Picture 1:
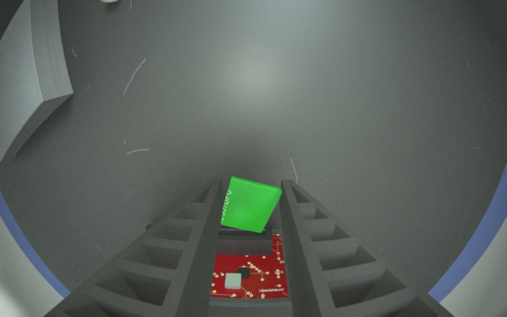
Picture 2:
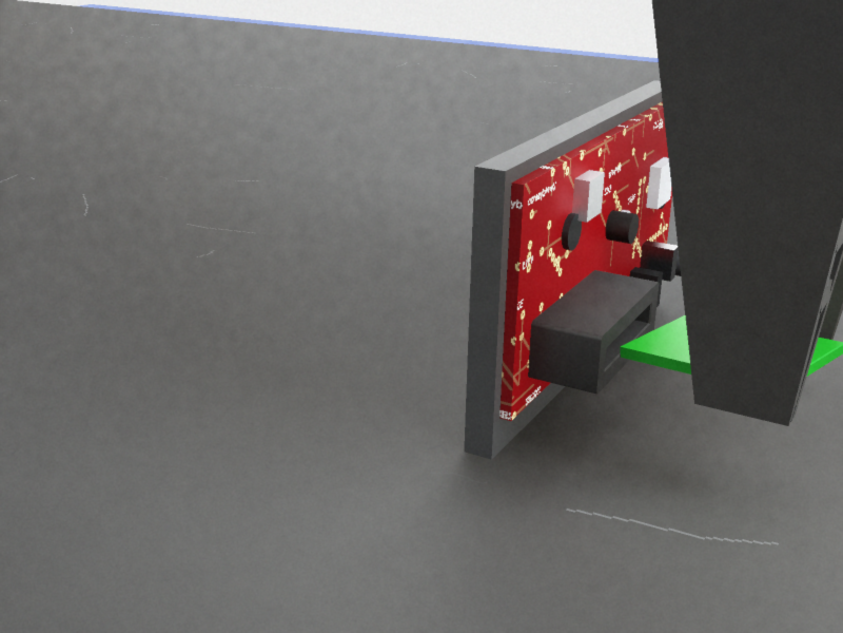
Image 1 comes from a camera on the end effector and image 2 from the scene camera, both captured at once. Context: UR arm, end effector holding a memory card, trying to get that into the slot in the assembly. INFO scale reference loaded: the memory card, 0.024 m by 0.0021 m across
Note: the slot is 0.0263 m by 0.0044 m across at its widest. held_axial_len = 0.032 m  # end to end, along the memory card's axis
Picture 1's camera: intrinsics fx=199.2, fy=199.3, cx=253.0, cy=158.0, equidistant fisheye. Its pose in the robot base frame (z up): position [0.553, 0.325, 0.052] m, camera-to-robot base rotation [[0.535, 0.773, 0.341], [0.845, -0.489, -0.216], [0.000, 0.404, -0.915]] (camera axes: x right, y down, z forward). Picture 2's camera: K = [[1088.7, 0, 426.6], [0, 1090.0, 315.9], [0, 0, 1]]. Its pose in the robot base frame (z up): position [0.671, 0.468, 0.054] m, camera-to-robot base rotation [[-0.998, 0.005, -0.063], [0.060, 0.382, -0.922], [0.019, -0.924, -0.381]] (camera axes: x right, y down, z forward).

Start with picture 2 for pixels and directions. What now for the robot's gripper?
Swing the memory card's tail end 18° away from the viewer, pivoting on its leading end. Move the memory card 1.4 mm toward the bottom of the picture. Then push it straight in.
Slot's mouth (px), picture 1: (242, 232)
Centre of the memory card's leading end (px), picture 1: (240, 227)
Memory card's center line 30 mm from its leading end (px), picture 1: (256, 187)
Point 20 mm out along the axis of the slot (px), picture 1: (241, 204)
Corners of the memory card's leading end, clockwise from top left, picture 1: (218, 221), (261, 230), (261, 233), (218, 224)
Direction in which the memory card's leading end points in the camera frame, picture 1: [-0.28, 0.82, 0.49]
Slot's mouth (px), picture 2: (629, 335)
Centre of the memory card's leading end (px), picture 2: (656, 333)
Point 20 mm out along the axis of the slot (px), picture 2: (732, 357)
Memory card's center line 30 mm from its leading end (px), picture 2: (802, 365)
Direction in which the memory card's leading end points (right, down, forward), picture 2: [-0.70, -0.18, 0.69]
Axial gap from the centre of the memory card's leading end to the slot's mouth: 5.0 mm
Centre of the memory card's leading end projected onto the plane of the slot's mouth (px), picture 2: (631, 328)
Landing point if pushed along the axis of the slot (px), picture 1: (240, 233)
